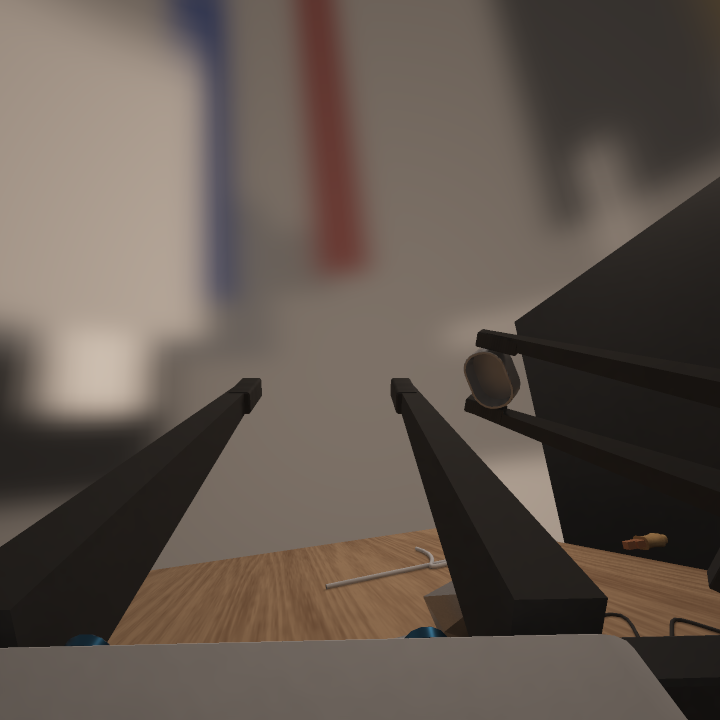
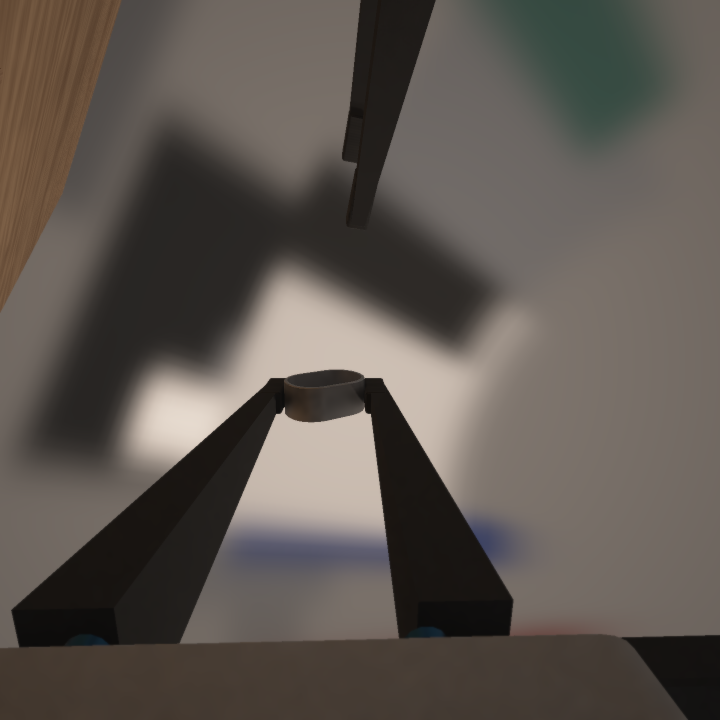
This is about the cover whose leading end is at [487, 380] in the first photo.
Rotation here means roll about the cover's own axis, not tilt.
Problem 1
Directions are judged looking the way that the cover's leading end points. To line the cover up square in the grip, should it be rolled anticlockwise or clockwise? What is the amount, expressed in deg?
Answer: 32 deg anticlockwise

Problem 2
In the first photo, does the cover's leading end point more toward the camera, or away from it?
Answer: toward
